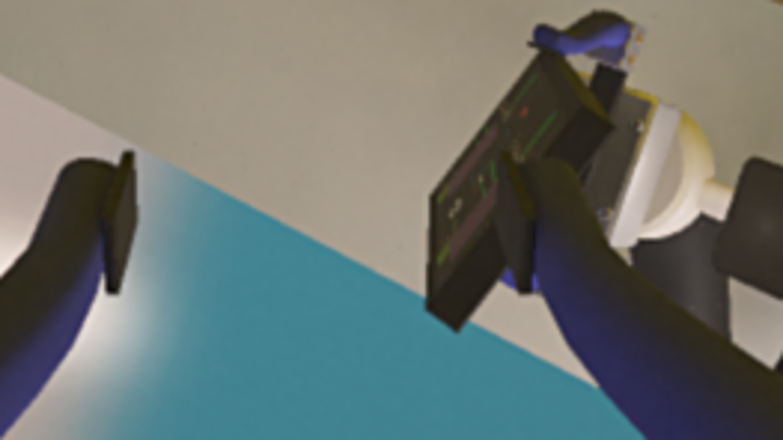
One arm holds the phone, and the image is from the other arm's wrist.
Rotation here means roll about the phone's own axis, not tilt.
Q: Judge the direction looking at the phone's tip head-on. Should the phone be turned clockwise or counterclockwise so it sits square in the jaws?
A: counterclockwise

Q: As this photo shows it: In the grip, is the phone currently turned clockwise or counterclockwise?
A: clockwise

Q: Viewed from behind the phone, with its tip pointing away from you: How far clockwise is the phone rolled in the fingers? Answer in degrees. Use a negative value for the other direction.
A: -16
